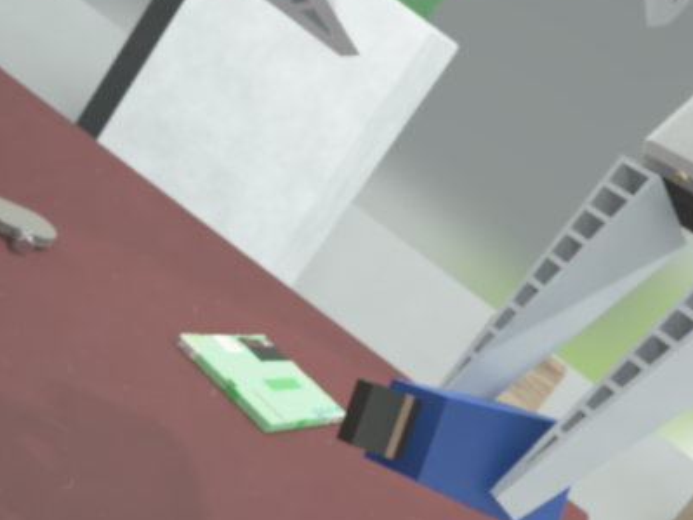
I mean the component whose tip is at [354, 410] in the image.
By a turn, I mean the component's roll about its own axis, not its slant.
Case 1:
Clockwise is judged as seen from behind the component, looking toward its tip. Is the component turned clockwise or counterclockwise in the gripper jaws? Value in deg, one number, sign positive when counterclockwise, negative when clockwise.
-19

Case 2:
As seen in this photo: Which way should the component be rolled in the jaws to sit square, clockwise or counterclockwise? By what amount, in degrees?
19° clockwise
